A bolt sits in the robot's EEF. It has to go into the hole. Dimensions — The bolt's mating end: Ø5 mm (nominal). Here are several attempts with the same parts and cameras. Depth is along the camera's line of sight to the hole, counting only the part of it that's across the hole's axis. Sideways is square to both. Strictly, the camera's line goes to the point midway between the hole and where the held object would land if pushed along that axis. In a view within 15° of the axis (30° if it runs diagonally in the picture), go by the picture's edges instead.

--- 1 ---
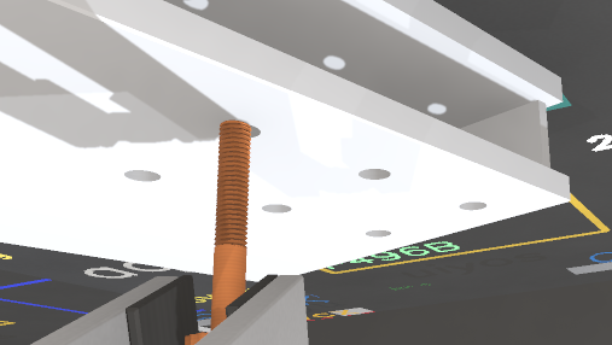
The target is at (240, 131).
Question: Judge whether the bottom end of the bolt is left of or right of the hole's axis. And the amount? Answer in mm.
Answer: left, 0.8 mm
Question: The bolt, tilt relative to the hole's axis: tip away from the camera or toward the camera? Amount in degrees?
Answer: 0 deg
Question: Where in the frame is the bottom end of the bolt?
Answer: (235, 125)
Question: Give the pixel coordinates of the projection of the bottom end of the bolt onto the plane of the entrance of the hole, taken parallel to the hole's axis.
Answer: (235, 124)

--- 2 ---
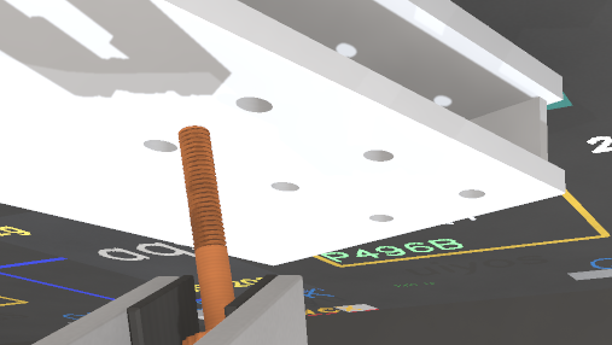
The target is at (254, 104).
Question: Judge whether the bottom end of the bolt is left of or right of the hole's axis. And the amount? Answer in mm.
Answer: left, 9.3 mm
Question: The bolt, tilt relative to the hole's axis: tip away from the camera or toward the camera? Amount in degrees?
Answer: away, 6 deg
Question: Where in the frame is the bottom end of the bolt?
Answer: (193, 132)
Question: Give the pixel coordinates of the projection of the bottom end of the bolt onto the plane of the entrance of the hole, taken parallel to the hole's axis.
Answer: (198, 80)

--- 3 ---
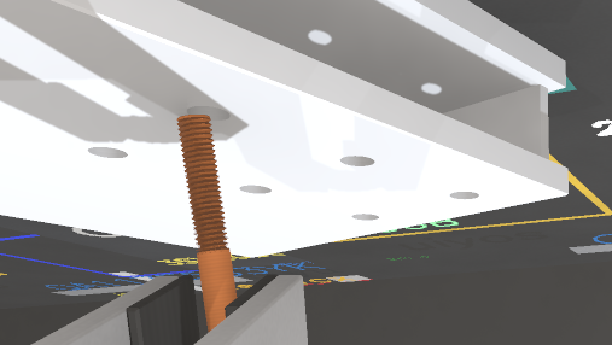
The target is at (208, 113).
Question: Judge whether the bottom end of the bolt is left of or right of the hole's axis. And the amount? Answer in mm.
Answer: left, 2.1 mm
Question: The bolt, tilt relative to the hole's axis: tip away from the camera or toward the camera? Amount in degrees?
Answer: toward, 7 deg
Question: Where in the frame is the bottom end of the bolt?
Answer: (193, 117)
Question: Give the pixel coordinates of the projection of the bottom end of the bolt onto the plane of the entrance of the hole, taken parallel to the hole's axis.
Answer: (193, 113)

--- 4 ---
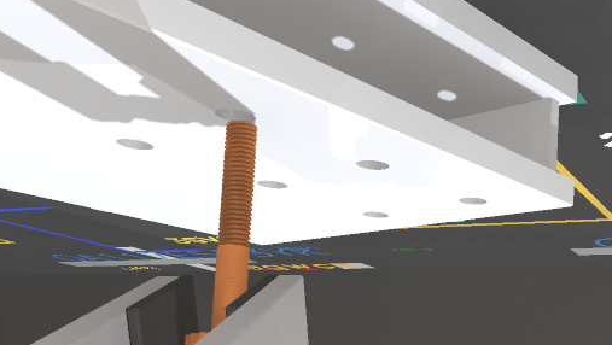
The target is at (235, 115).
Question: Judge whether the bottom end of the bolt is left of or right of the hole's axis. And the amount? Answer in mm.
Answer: right, 1.2 mm
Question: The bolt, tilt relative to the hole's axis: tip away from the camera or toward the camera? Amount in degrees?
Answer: away, 5 deg
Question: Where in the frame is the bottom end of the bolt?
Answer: (242, 126)
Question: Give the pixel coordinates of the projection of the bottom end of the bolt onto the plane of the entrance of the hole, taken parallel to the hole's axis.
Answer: (242, 120)

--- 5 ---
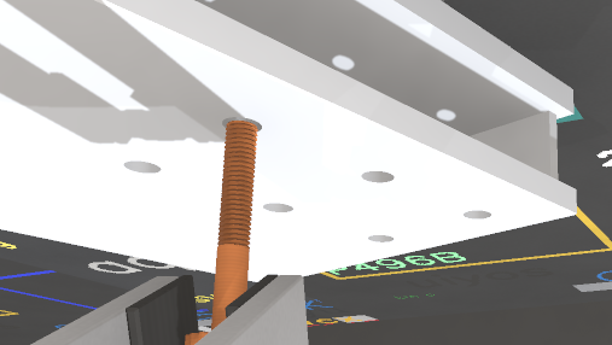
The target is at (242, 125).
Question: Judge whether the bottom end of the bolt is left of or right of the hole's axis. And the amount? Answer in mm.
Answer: 0.0 mm
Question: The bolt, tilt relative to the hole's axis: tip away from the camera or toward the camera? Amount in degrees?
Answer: 0 deg
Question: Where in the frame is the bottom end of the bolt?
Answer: (242, 126)
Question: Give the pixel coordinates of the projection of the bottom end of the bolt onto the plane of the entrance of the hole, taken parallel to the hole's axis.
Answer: (242, 125)

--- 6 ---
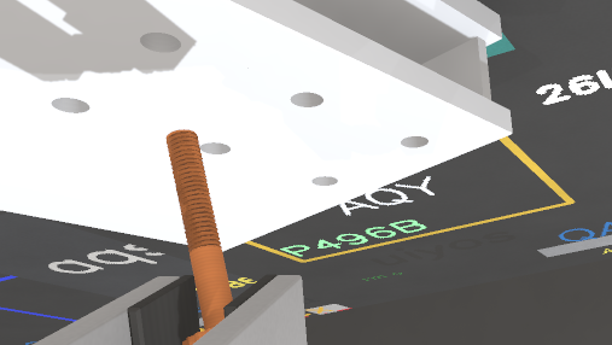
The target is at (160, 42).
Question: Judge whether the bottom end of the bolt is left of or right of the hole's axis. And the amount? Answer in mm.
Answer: right, 3.2 mm
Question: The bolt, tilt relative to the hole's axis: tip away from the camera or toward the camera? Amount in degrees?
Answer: away, 6 deg
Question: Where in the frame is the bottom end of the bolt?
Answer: (181, 136)
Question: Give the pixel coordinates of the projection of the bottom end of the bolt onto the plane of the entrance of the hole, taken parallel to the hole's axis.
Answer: (181, 50)

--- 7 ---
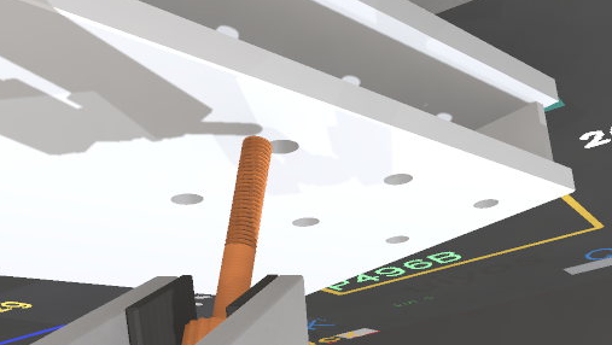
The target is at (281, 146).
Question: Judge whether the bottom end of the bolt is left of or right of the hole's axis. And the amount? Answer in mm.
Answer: left, 4.0 mm
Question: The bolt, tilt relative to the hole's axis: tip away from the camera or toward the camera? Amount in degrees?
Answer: away, 10 deg
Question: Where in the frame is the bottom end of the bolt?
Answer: (257, 143)
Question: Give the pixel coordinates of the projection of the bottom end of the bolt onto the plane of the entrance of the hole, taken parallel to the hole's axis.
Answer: (256, 128)

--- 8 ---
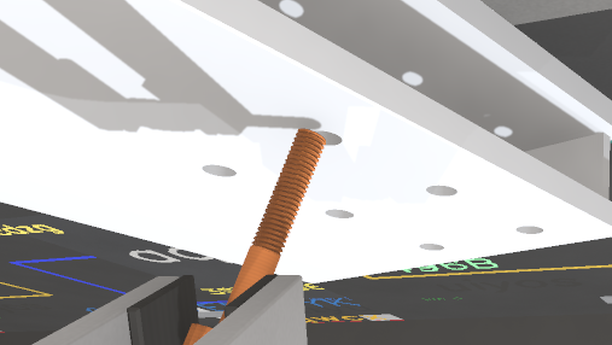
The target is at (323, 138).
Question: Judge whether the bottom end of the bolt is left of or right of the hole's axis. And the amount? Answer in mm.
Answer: left, 1.8 mm
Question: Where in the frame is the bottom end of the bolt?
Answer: (312, 135)
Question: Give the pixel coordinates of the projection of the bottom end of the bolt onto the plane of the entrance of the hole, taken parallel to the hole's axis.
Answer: (313, 123)
